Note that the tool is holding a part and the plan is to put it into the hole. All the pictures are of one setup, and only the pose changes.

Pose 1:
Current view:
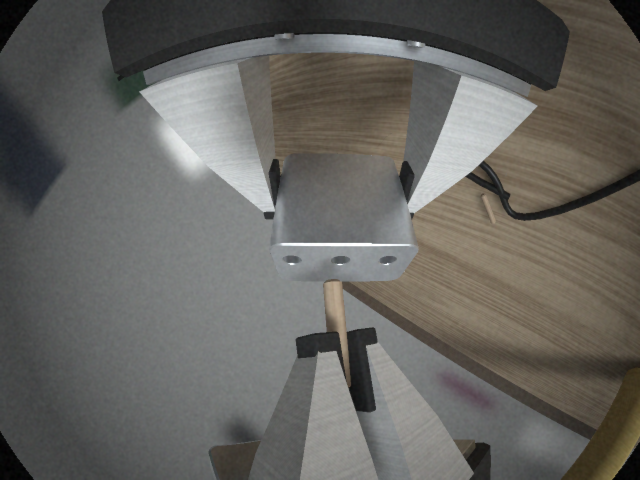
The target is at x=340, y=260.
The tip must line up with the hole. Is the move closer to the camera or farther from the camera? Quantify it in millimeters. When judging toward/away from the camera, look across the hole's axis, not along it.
6.0 mm farther
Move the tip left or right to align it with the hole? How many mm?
2.8 mm right
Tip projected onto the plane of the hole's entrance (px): x=331, y=251

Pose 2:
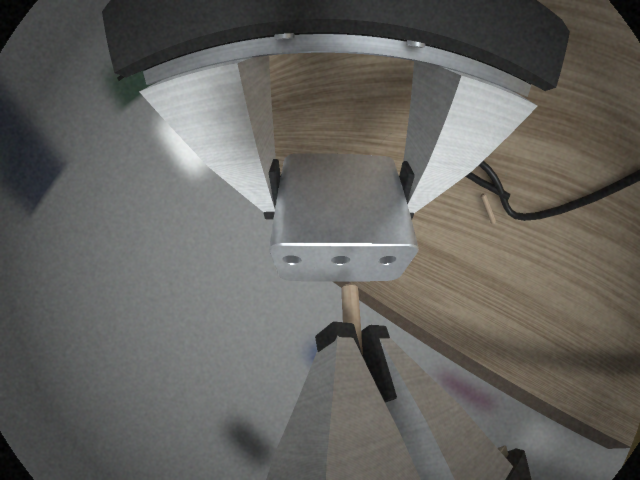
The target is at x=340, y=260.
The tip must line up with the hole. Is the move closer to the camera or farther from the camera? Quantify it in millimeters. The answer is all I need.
3.8 mm closer
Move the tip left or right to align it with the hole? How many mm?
2.6 mm left
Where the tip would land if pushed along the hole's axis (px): x=348, y=265

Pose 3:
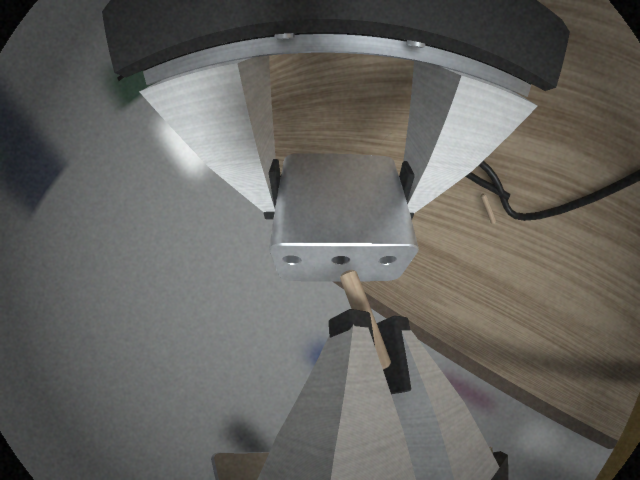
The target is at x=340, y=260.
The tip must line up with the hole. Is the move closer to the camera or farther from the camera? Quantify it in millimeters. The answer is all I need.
2.5 mm farther
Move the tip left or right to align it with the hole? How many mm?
2.0 mm left
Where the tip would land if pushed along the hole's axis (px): x=346, y=256

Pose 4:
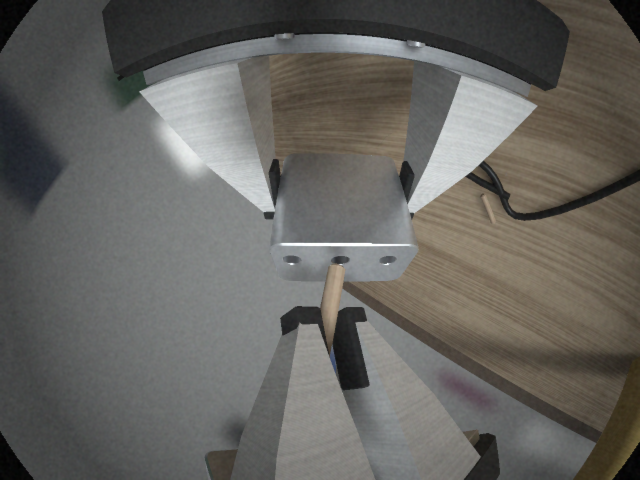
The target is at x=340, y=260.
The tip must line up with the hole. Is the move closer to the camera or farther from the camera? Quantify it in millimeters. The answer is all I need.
1.7 mm farther
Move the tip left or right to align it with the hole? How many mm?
1.1 mm right
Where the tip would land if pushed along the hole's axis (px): x=337, y=258

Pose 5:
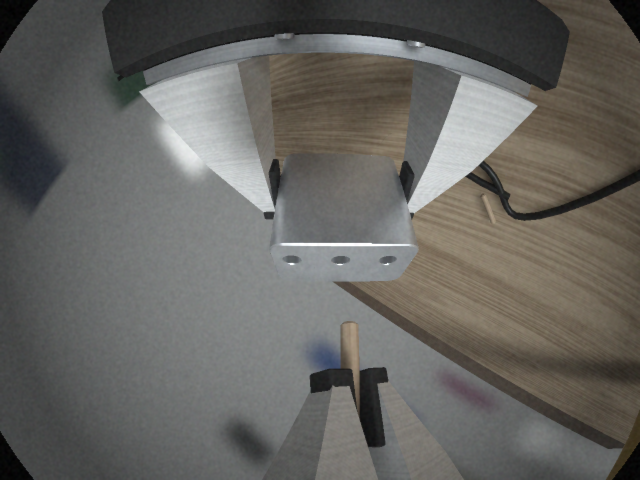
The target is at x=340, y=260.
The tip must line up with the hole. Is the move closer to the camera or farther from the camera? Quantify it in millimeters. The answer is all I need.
3.0 mm closer
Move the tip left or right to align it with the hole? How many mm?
2.0 mm left
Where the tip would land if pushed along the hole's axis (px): x=346, y=264

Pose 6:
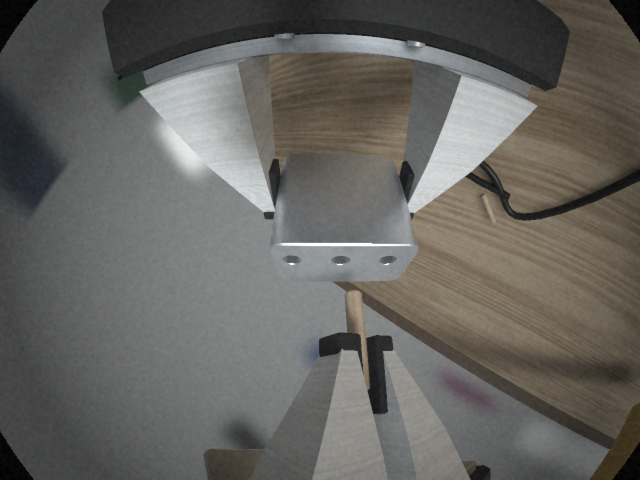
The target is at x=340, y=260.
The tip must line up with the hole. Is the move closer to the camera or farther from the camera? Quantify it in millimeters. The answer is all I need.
3.2 mm closer
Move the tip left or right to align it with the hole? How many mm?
3.6 mm left
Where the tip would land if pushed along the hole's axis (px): x=351, y=264
